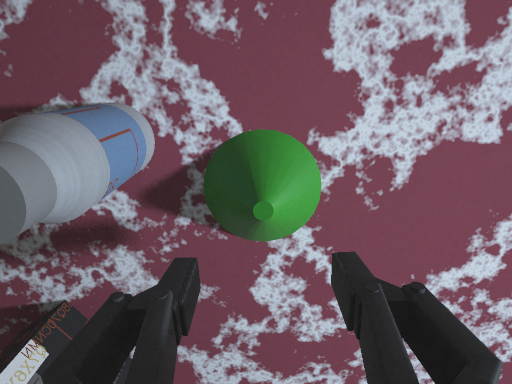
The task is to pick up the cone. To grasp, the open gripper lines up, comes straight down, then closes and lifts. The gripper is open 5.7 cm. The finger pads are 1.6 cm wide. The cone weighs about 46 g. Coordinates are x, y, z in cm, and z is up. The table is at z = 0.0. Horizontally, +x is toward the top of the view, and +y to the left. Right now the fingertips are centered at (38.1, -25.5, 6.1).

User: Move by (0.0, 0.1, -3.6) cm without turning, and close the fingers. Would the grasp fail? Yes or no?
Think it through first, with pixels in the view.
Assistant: Open fingertips: (208, 235) and (315, 231)
Their height above the table: 2.4 cm
Way in: clear.
The fingers overlap it by 0.5 cm from their tips.
They meet a corner or a slope.
That's too steep for friction to hold.
Answer: Yes

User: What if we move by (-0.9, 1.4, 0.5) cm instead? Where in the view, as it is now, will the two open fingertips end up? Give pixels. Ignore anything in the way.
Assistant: (166, 297) and (299, 292)

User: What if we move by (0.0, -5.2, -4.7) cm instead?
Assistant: (304, 227) and (405, 223)

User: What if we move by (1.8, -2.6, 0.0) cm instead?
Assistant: (260, 235) and (398, 230)
